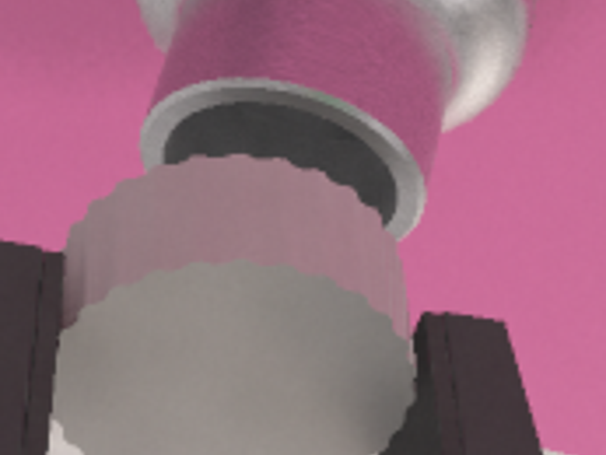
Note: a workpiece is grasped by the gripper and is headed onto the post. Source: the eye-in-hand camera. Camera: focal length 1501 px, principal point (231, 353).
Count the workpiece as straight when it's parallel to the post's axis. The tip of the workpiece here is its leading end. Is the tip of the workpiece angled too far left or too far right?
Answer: Too far left

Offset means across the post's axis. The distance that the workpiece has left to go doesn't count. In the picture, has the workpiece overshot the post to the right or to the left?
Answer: It has overshot to the left.

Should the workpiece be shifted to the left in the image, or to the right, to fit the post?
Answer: It should be shifted to the right.

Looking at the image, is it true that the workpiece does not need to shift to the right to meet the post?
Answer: No

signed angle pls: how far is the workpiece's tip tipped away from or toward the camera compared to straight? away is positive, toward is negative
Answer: +15.3°

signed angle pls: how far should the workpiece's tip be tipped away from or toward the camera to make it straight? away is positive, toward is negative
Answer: -15.3°

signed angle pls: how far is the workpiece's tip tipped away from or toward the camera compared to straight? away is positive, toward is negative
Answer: +15.3°

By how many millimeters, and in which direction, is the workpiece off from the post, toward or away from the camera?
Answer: 1.7 mm away from the camera

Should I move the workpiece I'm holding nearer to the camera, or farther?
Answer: I should move it nearer.

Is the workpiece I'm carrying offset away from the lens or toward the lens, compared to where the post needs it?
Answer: It's offset away from the lens.
